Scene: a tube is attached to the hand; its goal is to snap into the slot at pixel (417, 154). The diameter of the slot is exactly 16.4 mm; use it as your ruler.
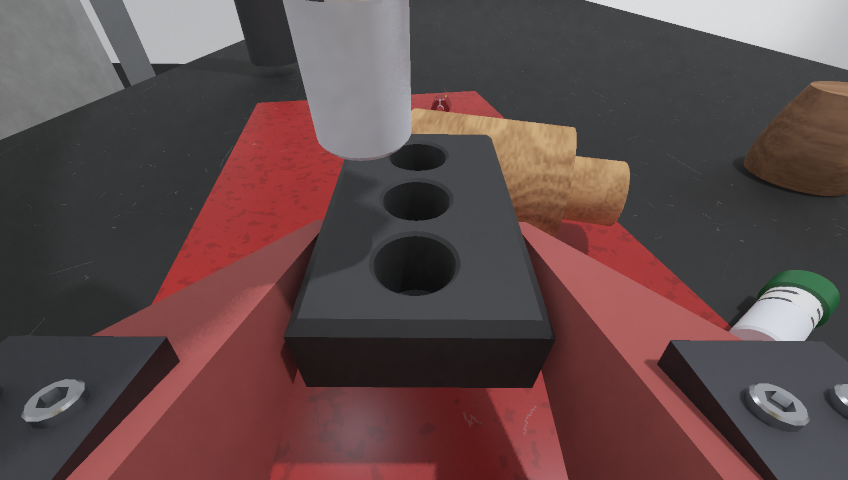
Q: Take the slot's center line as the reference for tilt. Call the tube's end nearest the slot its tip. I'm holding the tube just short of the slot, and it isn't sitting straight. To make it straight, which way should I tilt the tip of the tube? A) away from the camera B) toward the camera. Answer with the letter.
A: B
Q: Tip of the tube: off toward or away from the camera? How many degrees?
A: Away, 6°
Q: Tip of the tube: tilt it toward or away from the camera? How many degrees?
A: Toward, 6°
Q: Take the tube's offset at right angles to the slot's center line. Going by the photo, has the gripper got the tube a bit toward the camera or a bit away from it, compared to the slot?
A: A bit toward the camera, 36.3 mm.
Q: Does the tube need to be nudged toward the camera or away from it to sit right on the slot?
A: Away from it
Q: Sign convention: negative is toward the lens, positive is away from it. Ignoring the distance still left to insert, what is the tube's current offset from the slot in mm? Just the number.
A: -36.3
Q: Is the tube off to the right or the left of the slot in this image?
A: The left
